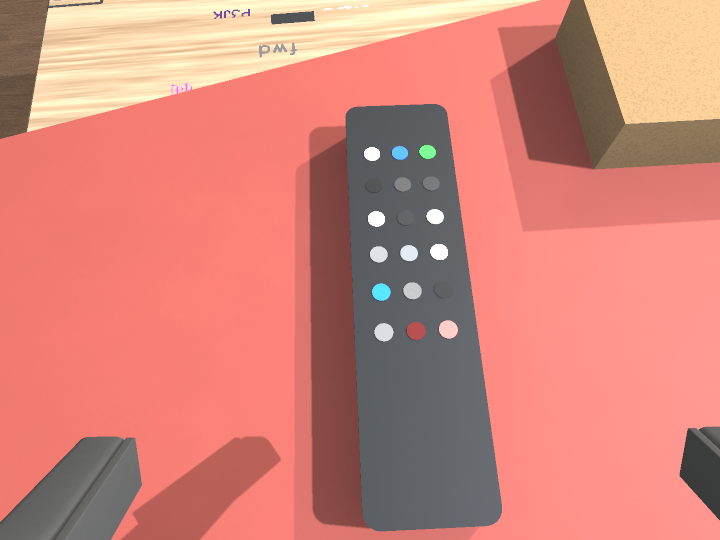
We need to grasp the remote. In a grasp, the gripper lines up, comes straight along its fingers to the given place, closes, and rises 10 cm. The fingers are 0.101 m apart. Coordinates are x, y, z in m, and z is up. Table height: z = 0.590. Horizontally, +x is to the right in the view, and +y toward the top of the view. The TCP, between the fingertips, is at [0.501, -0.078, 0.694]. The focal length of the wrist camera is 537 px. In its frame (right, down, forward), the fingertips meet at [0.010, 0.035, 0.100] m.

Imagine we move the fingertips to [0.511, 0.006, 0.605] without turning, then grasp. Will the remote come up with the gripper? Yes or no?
Yes
